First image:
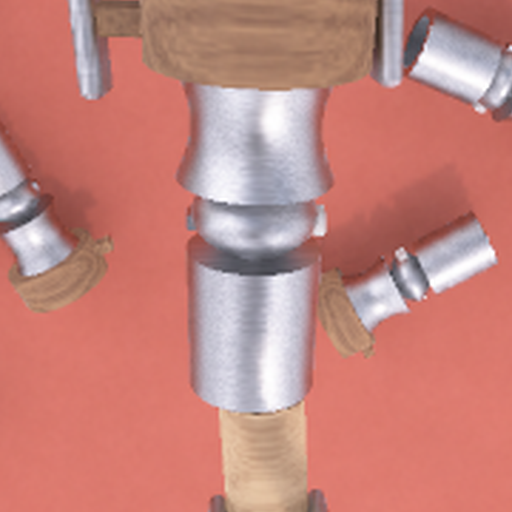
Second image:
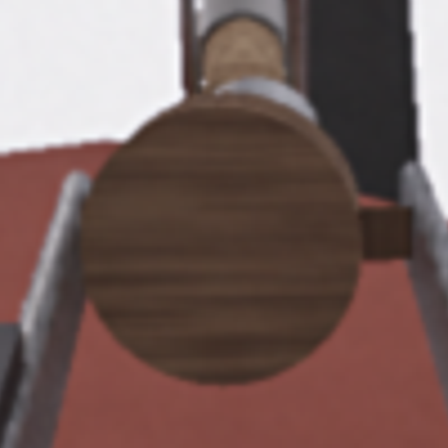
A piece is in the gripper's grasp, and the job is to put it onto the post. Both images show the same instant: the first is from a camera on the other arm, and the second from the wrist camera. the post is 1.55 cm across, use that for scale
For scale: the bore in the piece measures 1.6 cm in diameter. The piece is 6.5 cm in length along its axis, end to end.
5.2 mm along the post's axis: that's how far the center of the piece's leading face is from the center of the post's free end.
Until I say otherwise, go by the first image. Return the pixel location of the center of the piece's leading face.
(251, 380)
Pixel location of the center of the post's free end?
(261, 397)
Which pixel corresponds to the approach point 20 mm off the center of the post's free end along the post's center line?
(255, 289)
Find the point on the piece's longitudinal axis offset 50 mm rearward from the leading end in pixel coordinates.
(257, 79)
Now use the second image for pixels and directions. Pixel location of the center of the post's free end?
(245, 160)
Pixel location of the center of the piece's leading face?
(255, 145)
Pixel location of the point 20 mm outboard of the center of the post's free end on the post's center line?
(246, 209)
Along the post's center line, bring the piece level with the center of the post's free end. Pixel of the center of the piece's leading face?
(254, 134)
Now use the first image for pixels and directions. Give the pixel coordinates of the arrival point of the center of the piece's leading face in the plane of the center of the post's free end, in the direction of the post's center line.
(253, 407)
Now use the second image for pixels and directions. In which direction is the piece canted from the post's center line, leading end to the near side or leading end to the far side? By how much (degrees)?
far side, 11°
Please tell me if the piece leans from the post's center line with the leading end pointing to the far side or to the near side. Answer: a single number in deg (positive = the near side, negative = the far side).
-11
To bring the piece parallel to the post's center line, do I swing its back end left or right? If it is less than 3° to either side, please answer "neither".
right
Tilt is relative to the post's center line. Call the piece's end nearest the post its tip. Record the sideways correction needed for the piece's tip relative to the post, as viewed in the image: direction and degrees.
Left, 4°
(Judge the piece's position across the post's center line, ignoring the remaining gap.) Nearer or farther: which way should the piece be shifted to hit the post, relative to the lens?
Farther
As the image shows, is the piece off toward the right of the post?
Yes
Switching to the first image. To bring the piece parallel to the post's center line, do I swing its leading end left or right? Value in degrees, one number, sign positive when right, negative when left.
+4
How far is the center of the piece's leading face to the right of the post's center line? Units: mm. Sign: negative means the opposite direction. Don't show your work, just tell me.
-2
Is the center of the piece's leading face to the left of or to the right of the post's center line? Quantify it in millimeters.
left, 2 mm
